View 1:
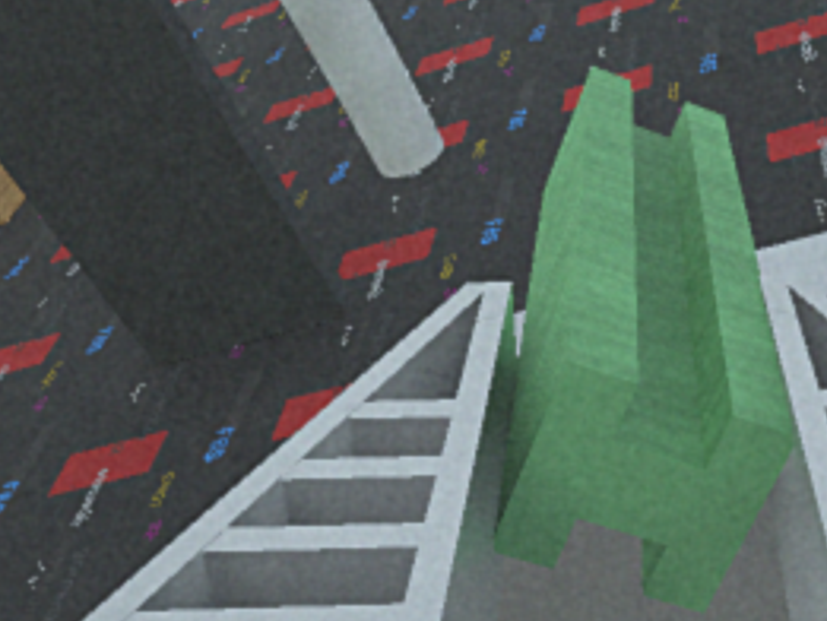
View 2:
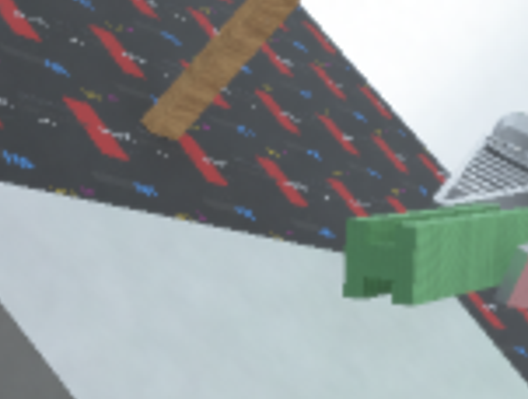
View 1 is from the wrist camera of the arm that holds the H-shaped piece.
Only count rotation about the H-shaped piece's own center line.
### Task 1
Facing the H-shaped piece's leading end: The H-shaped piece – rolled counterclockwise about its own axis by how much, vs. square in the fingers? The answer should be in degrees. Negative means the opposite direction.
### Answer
23

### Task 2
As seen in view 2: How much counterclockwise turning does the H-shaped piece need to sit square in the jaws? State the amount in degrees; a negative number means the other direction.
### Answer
-23

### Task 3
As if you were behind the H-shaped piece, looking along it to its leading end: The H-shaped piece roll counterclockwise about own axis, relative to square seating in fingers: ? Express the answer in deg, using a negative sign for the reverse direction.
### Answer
-23

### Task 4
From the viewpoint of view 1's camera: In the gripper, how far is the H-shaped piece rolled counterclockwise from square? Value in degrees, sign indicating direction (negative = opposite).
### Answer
-23
